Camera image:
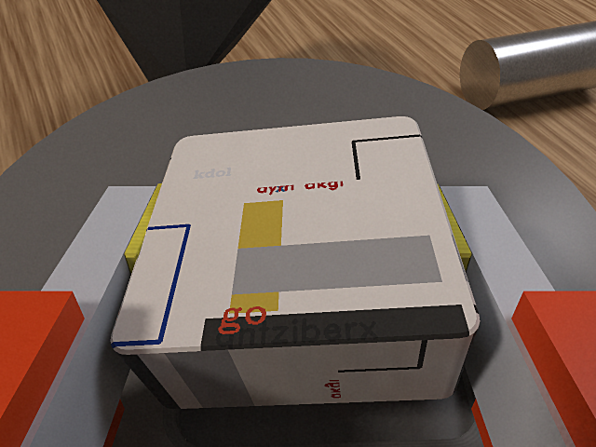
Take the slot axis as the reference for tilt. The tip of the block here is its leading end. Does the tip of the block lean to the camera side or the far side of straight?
It leans to the camera side, by 7°.
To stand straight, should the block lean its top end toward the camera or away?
toward
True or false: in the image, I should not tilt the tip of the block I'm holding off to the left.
False
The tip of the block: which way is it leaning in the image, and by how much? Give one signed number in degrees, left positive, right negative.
-7°
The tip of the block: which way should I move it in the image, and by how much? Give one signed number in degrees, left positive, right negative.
7°
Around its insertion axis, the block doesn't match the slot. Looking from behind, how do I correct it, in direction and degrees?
Counter-clockwise by 2°
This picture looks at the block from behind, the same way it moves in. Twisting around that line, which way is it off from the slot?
Clockwise.
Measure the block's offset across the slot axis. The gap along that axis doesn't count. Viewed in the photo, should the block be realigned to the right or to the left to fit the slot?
Right
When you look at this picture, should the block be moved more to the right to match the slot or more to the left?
right
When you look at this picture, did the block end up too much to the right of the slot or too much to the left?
left
